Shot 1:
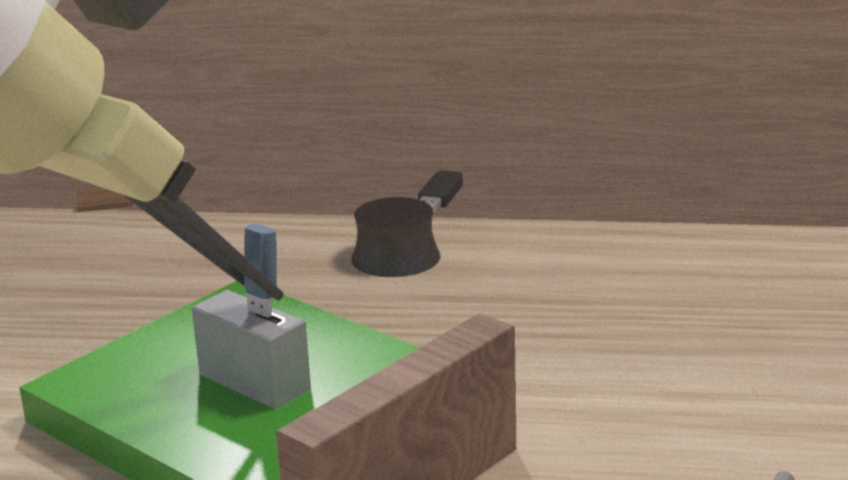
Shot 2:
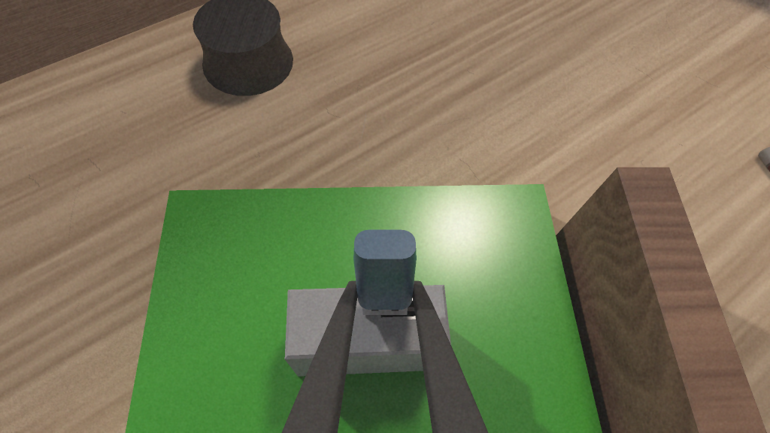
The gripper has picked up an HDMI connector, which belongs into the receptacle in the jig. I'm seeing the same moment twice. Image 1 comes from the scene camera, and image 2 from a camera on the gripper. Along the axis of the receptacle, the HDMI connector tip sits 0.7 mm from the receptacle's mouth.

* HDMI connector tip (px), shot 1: (261, 312)
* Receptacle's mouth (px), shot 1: (270, 317)
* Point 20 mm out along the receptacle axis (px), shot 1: (266, 277)
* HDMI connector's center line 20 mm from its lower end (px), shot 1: (260, 270)
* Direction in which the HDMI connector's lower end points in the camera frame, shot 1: [-0.02, 0.96, 0.29]
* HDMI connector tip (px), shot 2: (385, 308)
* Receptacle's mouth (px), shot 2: (403, 308)
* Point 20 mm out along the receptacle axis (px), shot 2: (409, 289)
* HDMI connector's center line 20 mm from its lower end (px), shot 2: (385, 279)
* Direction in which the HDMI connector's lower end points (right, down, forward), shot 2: [0.00, 0.58, 0.82]
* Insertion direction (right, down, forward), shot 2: [-0.05, 0.45, 0.89]
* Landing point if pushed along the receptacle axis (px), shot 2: (384, 309)
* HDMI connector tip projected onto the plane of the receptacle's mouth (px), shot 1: (261, 313)
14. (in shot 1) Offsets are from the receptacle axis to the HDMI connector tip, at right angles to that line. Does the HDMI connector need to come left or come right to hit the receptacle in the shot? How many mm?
Right, 3.9 mm
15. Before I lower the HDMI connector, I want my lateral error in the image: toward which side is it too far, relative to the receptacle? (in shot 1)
The left.
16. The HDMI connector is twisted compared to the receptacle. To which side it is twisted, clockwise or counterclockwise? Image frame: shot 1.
Clockwise
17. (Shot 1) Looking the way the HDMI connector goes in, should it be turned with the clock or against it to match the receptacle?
Against it
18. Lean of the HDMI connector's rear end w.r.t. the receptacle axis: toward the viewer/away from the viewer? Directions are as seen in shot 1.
Away
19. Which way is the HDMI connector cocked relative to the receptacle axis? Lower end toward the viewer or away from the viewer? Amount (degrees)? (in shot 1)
7° toward
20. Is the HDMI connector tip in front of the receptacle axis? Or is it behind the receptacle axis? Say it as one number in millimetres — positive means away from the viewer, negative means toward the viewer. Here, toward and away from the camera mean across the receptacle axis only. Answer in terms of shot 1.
4.5
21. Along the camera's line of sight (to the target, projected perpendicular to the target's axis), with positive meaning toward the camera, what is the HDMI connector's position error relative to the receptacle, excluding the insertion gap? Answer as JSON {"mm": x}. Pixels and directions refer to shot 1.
{"mm": -4.5}
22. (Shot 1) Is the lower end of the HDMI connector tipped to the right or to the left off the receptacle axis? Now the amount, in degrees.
5° left
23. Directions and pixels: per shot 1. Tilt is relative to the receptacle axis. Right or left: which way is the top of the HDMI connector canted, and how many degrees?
Right, 5 degrees
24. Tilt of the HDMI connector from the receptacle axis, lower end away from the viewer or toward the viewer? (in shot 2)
Toward
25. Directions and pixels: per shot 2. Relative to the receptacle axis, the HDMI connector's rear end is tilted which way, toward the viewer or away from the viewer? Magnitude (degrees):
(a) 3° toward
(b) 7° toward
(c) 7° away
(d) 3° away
c
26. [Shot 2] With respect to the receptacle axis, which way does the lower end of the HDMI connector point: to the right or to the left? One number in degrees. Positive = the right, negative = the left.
5
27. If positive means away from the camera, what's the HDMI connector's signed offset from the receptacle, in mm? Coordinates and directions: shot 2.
-1.7 mm
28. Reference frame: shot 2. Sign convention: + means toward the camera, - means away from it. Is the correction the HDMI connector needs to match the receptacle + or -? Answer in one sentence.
The correction is -.
